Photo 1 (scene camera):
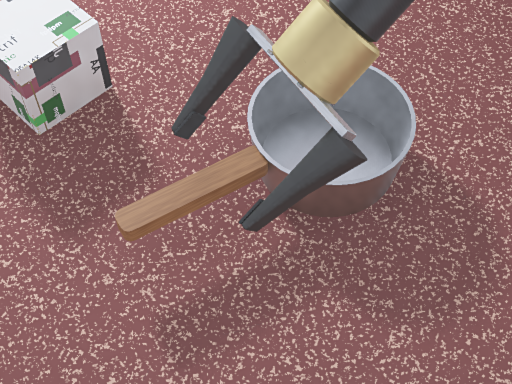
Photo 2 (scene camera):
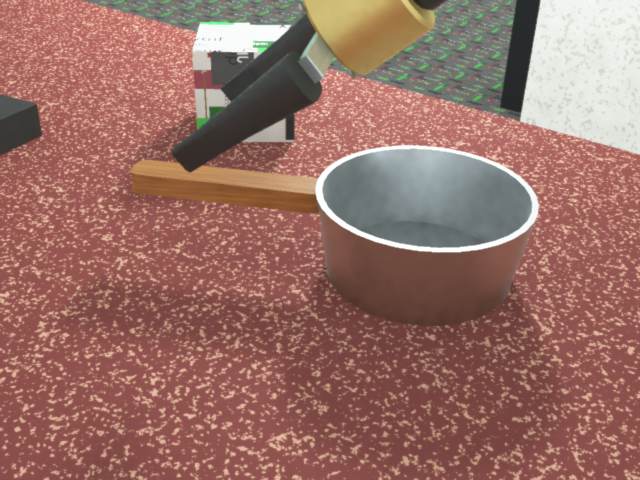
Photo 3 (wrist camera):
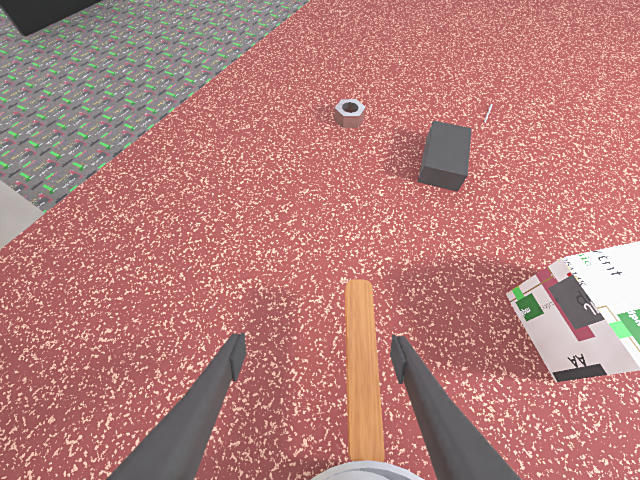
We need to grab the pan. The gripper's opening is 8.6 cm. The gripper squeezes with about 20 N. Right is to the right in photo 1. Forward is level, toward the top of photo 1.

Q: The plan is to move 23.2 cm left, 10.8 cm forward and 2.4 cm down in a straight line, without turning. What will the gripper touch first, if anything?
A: Nothing
